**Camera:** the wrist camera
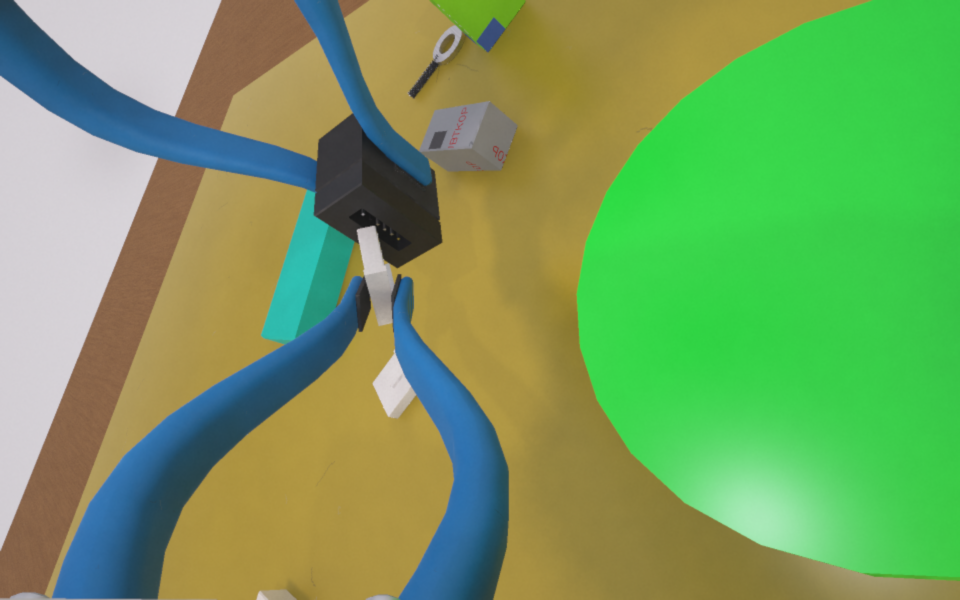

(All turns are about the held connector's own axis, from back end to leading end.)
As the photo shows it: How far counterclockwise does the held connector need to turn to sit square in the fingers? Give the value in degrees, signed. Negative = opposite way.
-3

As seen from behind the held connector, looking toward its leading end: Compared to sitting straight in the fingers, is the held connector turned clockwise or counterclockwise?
Counterclockwise

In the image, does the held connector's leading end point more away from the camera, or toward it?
Away
